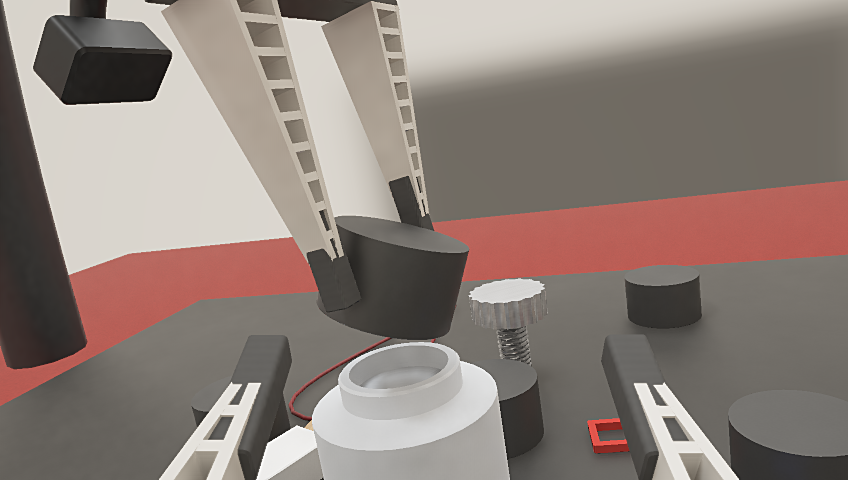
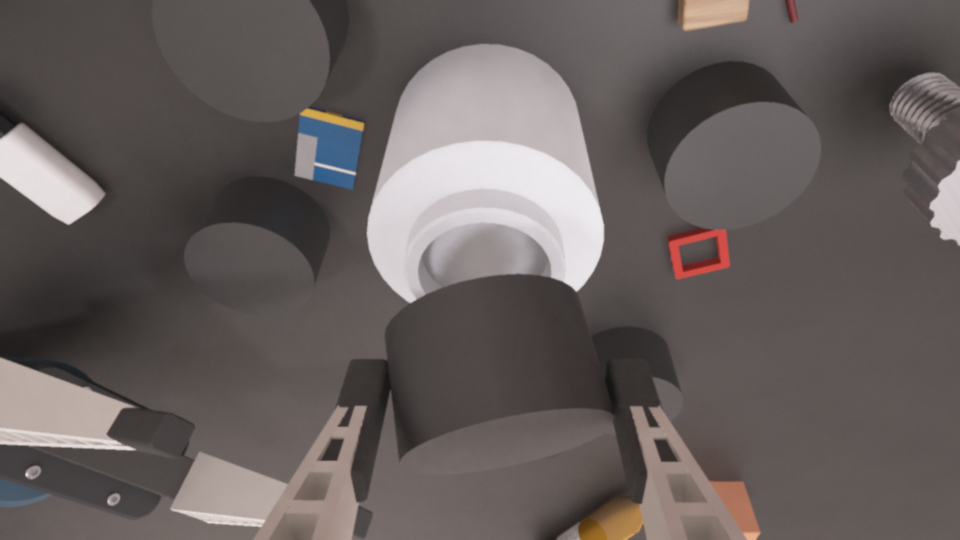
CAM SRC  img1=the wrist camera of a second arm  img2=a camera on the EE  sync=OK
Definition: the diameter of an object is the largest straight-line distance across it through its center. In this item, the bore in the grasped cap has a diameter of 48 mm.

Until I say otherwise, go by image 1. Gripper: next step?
Tilt the grasped cap's rear end 22° to the left, pivoting on its leading end. Shift the grasped cap 2 mm to the right and 1 mm toward the viewer. Then push it straight on.
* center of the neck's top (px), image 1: (398, 365)
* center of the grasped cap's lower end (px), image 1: (383, 313)
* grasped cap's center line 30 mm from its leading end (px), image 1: (400, 237)
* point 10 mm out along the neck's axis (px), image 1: (394, 341)
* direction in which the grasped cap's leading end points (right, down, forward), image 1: [-0.22, 0.96, 0.17]
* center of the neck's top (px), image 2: (484, 275)
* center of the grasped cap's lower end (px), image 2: (483, 323)
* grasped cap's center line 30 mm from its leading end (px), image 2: (507, 437)
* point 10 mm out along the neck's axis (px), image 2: (484, 299)
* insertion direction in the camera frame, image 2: [0.02, -0.67, 0.74]
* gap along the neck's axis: 21 mm
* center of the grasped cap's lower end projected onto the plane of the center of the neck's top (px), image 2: (484, 269)
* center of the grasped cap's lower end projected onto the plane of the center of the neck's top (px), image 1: (393, 365)
